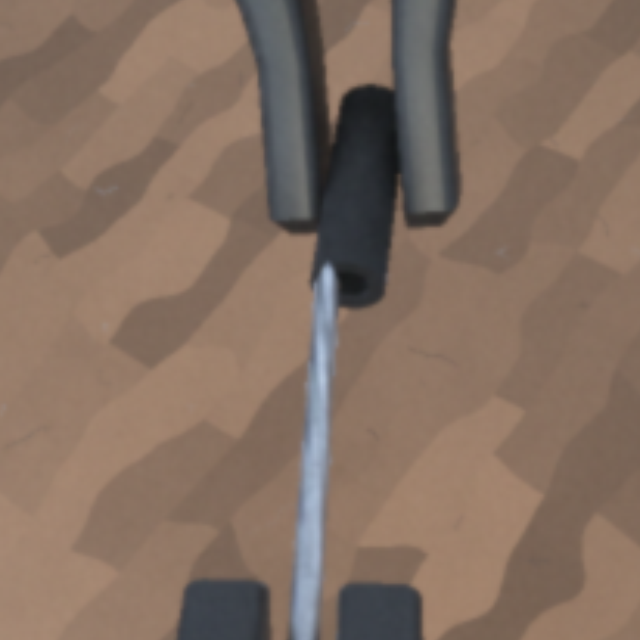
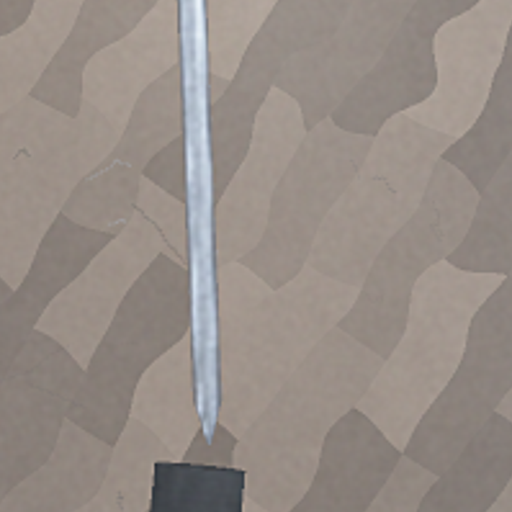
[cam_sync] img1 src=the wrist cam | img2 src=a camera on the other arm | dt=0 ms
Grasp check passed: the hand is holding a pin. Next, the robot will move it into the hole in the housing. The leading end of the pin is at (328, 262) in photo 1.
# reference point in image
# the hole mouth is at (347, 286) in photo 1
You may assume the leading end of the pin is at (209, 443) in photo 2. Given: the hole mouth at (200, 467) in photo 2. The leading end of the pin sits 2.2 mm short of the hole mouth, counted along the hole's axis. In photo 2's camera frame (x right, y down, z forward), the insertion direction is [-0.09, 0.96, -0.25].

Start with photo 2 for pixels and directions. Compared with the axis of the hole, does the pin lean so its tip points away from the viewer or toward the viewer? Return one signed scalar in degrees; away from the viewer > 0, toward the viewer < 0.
16
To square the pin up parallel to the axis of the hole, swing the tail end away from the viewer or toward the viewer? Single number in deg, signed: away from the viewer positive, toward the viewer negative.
16
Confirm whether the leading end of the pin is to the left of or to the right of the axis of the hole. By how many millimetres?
0.6 mm right
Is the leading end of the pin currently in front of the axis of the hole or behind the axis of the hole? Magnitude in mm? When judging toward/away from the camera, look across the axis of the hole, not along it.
6.6 mm in front
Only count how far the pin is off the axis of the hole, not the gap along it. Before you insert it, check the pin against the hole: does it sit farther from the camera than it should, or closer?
Closer
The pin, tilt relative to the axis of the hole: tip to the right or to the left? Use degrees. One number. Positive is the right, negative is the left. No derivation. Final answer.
8
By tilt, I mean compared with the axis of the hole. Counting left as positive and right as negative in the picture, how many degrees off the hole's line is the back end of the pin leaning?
8°
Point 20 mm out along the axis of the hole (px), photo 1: (320, 470)
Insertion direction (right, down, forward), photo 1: [0.13, -0.67, 0.73]
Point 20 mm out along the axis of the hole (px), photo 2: (222, 228)
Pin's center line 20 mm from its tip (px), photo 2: (199, 190)
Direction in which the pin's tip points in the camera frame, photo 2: [0.04, 1.00, 0.03]
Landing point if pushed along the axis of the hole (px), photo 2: (206, 472)
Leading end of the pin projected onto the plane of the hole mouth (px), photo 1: (331, 244)
